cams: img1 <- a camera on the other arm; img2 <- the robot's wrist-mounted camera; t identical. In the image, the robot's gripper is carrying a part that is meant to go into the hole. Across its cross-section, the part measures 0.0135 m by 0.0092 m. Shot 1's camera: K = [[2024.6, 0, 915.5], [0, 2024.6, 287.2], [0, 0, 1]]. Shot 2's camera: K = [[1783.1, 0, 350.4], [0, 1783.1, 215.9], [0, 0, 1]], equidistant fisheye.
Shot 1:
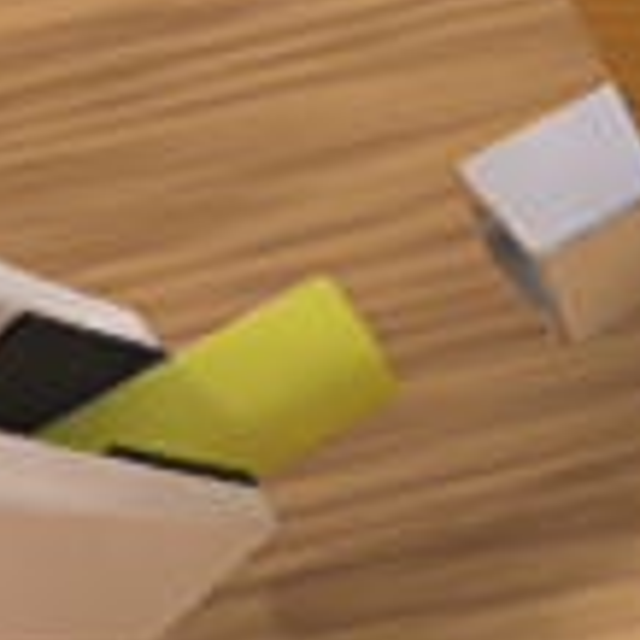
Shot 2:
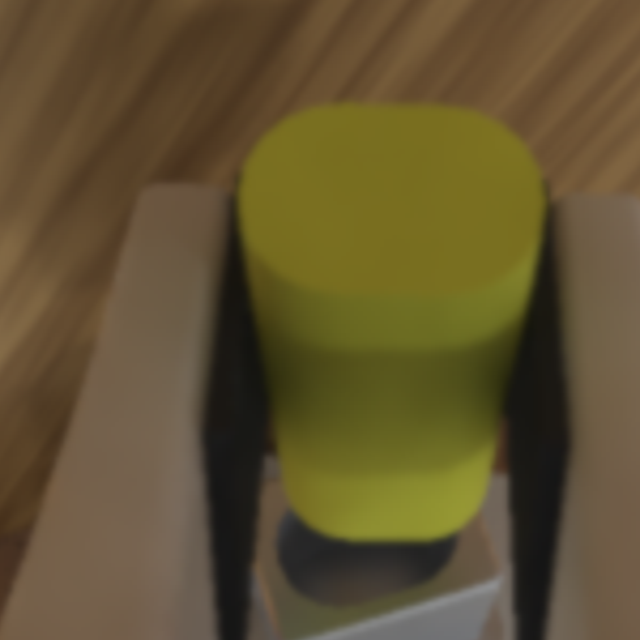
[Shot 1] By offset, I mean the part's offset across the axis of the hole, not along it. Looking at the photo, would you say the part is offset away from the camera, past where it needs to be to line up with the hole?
Yes
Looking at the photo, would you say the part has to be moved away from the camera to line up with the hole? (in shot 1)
No
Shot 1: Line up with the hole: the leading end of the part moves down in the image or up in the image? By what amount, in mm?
1 mm down
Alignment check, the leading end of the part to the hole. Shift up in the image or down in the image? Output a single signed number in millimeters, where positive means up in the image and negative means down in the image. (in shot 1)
-1
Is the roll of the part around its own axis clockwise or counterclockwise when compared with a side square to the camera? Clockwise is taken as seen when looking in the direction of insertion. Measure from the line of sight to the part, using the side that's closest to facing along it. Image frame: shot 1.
Counterclockwise
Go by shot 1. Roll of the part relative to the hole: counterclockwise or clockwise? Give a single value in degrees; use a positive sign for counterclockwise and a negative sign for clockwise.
-20
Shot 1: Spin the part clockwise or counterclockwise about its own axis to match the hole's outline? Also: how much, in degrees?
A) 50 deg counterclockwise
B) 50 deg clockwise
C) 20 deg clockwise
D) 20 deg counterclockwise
D
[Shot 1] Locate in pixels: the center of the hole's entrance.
(509, 257)
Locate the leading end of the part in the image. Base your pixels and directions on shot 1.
(358, 333)
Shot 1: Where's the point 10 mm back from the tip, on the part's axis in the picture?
(260, 390)
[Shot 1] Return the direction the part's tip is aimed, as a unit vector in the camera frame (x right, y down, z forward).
[0.78, -0.50, 0.38]
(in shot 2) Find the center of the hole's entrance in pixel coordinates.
(367, 536)
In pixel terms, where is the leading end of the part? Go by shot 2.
(385, 471)
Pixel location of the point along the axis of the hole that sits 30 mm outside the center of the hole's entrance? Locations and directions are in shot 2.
(379, 403)
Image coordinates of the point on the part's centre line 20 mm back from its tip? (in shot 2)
(387, 365)
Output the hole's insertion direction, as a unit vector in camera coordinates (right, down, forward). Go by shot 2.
[-0.01, 0.42, 0.91]
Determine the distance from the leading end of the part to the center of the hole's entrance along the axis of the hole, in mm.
16
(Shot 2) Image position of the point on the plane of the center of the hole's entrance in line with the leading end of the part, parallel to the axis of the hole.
(378, 532)
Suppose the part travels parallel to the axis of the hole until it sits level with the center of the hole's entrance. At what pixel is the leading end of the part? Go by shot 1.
(505, 253)
